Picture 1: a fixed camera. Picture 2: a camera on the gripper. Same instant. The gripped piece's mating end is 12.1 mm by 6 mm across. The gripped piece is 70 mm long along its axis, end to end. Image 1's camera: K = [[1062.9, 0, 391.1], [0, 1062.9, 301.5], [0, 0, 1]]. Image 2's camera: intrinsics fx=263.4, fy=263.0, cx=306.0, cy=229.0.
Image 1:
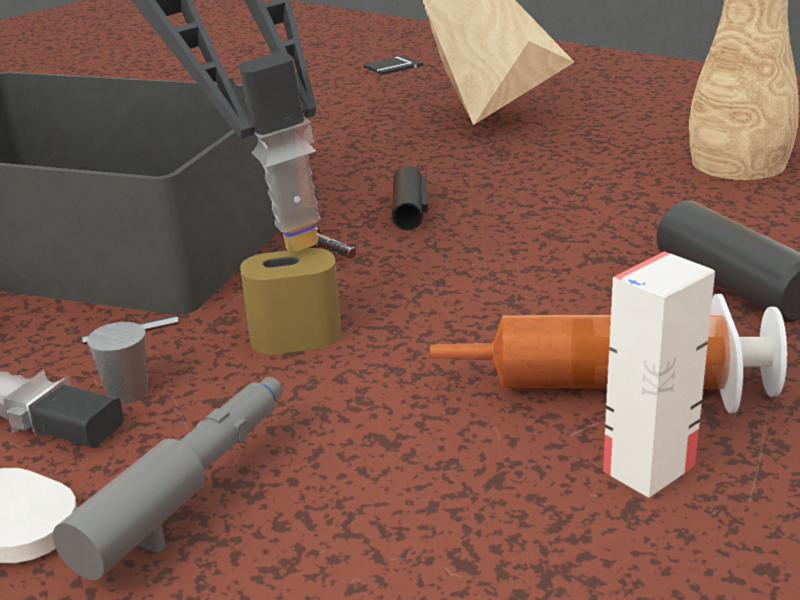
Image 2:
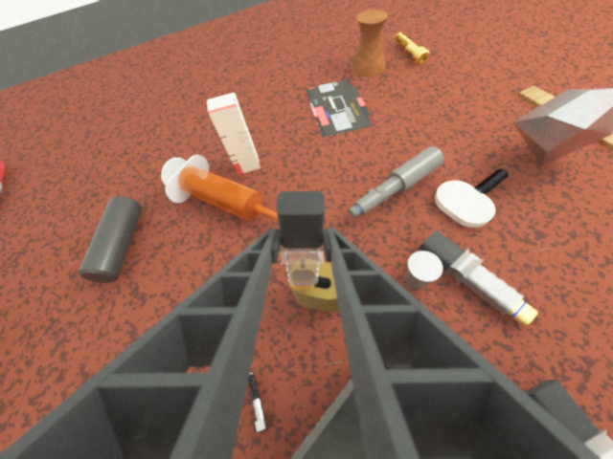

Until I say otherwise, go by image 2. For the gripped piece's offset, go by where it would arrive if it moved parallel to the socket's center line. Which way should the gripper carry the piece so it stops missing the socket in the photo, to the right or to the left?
It should carry it to the right.
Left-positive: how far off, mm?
9.7 mm
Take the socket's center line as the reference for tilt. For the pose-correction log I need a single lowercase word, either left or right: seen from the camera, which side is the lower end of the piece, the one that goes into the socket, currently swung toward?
left
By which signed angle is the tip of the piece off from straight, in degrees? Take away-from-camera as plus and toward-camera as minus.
-3°
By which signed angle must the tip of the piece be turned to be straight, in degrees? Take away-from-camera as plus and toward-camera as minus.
+3°
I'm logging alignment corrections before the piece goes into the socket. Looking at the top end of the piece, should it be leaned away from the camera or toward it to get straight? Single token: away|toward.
toward
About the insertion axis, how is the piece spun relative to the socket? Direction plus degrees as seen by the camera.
CCW 15°
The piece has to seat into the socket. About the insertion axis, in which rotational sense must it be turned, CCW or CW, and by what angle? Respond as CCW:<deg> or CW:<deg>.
CW:15
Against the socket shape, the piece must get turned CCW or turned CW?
CW
